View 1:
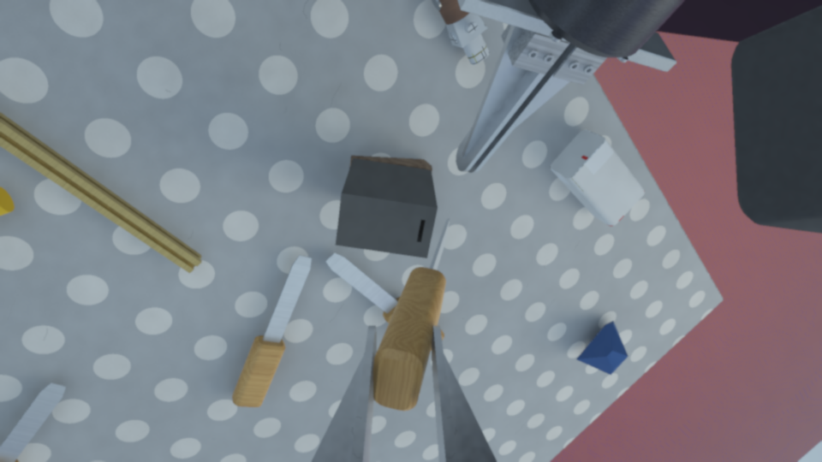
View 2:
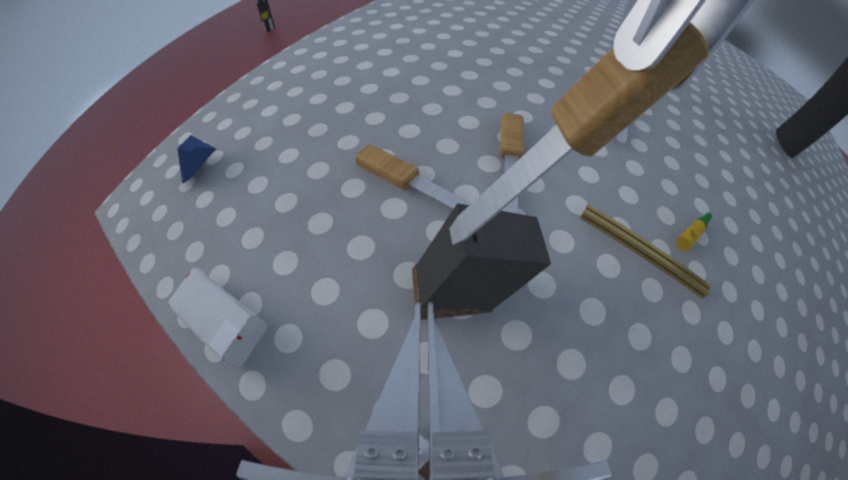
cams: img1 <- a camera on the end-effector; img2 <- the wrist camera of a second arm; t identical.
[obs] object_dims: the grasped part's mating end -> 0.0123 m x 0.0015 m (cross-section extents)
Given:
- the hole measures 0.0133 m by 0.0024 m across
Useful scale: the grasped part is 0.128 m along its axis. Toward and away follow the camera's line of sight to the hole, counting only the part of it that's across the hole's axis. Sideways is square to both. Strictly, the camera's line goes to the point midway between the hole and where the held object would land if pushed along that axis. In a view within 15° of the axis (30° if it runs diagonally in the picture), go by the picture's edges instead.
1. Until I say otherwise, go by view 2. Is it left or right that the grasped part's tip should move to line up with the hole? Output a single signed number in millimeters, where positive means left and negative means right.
-6.4
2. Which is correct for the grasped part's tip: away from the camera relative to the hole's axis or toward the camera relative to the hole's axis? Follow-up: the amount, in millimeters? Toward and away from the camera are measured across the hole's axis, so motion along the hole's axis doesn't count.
toward, 13.1 mm
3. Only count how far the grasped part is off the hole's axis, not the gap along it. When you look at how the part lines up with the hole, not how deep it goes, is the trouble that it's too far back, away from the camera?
No
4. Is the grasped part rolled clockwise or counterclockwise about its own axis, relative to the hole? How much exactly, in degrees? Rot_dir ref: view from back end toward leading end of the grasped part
counterclockwise, 3°
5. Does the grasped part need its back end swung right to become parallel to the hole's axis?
no
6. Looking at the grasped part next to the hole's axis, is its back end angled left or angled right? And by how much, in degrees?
right, 9°
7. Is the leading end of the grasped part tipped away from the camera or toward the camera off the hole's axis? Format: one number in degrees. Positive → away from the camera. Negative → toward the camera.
-7
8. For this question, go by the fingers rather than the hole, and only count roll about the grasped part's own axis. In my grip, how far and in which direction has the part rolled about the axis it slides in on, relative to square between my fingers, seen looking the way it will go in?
7° clockwise
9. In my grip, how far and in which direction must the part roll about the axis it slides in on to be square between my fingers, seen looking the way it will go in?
7° counterclockwise
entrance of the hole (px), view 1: (421, 231)
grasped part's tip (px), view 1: (447, 225)
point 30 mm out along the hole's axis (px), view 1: (423, 257)
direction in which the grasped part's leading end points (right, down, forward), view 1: [0.20, -0.38, 0.90]
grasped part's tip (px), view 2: (451, 236)
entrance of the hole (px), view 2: (473, 230)
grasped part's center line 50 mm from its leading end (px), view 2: (528, 169)
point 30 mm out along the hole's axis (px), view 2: (504, 191)
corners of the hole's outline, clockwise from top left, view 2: (469, 219), (473, 219), (477, 242), (473, 241)
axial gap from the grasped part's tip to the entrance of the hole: 1.6 mm
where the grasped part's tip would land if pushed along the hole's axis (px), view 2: (450, 238)
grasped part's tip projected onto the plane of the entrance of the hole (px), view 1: (447, 224)
